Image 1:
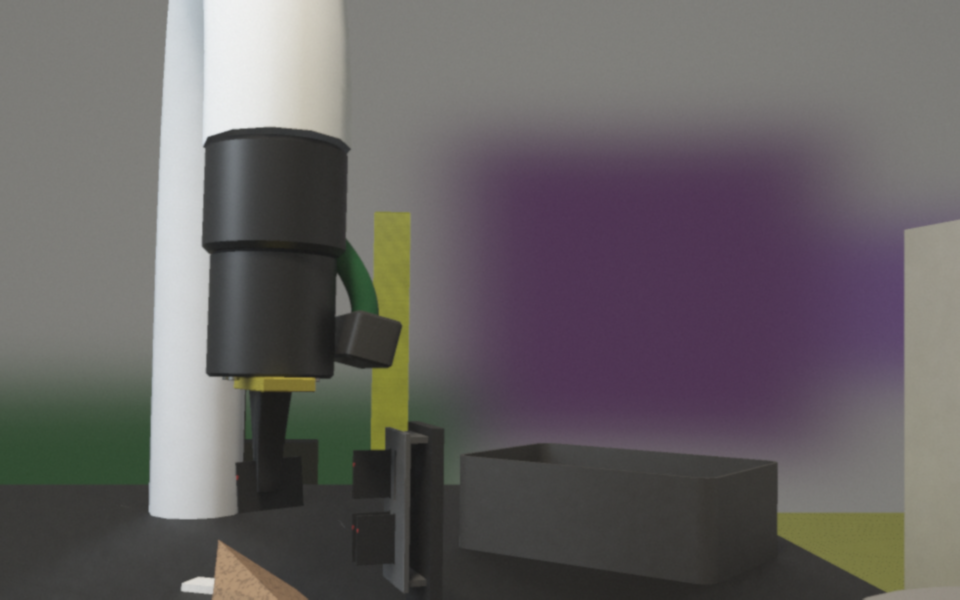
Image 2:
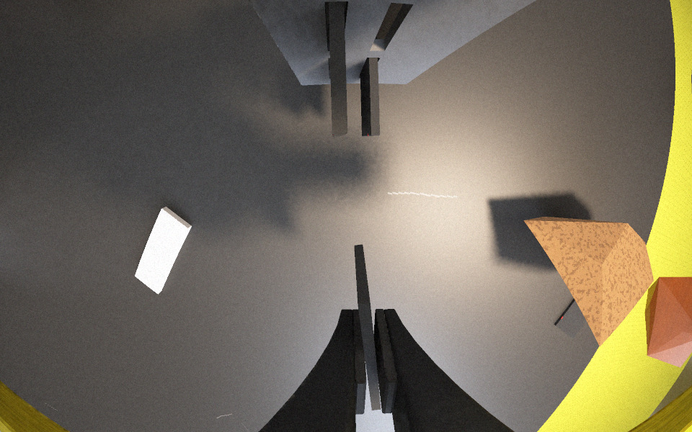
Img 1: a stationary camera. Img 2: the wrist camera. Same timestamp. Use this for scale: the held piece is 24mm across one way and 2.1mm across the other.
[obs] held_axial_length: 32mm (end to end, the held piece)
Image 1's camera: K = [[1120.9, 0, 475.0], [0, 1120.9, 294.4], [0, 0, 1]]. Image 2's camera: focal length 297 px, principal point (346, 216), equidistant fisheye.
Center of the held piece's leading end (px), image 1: (302, 480)
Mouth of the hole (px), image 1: (395, 475)
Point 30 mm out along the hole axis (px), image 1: (335, 477)
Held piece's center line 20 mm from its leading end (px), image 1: (261, 485)
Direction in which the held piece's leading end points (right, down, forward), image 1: [0.90, -0.03, 0.43]
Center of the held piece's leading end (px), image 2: (360, 268)
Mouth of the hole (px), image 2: (387, 31)
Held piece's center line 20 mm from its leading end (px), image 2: (369, 341)
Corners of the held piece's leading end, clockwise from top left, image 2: (354, 244), (362, 243), (370, 301), (357, 303)
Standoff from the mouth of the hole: 45.3 mm
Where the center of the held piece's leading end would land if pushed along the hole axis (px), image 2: (355, 34)
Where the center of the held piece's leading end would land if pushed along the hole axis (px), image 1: (392, 477)
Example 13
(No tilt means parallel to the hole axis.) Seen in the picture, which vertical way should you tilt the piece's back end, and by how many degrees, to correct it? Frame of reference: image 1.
Up, 3.9°
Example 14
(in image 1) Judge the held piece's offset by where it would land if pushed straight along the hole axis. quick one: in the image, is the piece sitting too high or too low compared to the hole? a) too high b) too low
b
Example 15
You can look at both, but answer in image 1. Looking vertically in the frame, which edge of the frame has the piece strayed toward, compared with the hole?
The bottom edge
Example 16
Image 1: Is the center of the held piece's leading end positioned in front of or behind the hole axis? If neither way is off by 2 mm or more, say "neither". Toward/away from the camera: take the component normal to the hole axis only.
Behind
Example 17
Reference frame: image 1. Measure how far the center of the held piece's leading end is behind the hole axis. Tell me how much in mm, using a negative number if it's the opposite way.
5.8
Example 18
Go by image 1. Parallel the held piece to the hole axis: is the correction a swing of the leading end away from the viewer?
No
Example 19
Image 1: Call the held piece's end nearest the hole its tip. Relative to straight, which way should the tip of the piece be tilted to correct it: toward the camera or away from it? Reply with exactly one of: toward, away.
toward
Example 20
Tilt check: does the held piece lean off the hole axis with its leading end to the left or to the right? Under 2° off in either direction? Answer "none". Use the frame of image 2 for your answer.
Left
